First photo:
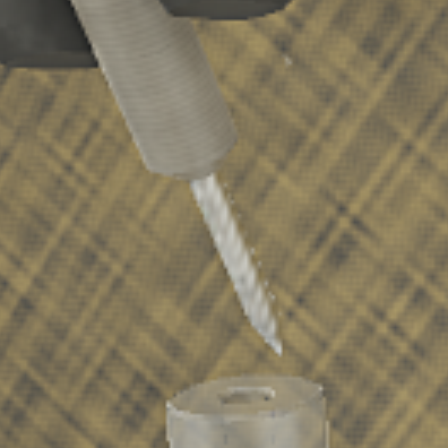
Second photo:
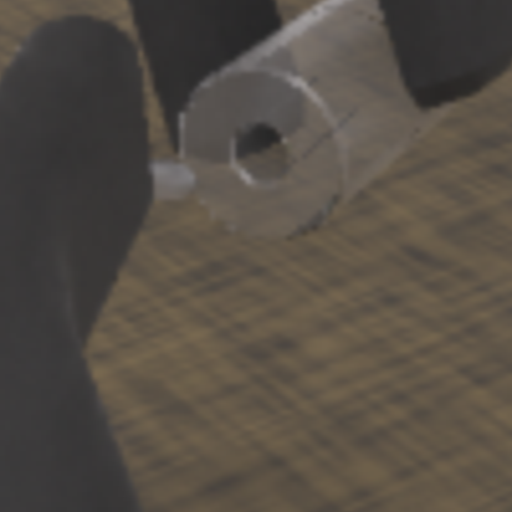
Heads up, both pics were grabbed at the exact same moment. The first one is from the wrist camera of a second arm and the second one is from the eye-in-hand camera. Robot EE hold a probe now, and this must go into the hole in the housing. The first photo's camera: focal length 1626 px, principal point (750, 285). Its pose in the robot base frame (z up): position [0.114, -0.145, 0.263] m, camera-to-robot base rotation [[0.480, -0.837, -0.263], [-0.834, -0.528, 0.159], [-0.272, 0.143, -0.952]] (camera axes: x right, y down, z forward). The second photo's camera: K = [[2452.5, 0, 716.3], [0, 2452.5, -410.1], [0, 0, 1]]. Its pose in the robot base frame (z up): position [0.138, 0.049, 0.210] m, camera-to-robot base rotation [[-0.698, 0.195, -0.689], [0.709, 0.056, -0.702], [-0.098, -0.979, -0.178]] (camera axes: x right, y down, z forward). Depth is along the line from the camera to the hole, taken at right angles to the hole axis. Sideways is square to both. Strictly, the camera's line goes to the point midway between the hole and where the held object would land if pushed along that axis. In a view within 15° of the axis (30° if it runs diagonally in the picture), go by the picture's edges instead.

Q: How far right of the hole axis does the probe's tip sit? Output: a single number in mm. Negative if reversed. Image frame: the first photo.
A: 3.0
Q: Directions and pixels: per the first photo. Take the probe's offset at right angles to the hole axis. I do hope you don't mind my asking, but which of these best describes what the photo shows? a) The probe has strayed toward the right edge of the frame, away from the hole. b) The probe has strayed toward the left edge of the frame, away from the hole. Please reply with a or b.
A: a
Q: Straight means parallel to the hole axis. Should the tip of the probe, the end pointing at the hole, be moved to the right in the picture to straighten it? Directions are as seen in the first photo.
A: No
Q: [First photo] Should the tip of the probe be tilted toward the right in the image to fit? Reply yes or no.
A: no
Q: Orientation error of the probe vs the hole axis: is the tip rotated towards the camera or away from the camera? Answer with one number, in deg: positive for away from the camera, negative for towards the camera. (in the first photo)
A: 18.9
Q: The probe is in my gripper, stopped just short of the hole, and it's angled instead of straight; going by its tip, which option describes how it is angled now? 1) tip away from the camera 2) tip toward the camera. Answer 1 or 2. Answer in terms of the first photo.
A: 1
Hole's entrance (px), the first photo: (245, 394)
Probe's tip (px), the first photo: (280, 352)
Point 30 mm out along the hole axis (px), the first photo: (216, 38)
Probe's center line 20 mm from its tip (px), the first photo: (193, 152)
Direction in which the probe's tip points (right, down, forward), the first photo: [0.17, 0.80, 0.57]
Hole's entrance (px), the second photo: (259, 155)
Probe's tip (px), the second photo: (198, 185)
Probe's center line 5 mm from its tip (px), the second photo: (167, 180)
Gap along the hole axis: 3.6 mm
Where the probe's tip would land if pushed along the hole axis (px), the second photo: (222, 167)
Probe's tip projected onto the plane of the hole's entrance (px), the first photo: (283, 393)
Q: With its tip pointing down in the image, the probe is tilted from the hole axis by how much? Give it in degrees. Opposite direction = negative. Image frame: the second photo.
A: 17.9
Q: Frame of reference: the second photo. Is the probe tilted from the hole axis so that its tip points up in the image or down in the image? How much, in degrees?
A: Down, 17.9°
